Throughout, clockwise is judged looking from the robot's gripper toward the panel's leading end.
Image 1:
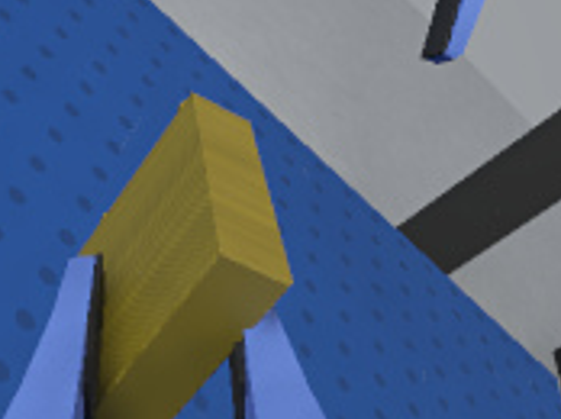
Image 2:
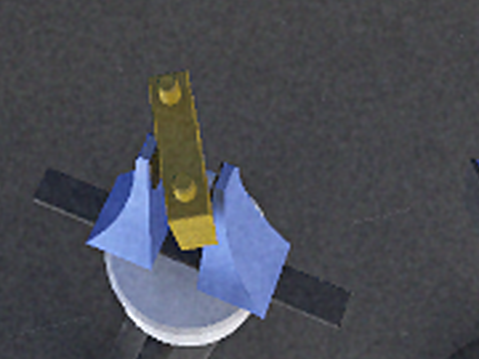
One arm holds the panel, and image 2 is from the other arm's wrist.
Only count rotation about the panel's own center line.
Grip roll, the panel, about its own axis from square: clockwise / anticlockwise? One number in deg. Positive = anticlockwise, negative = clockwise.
-32
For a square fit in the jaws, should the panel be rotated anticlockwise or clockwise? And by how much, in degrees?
anticlockwise, 32°
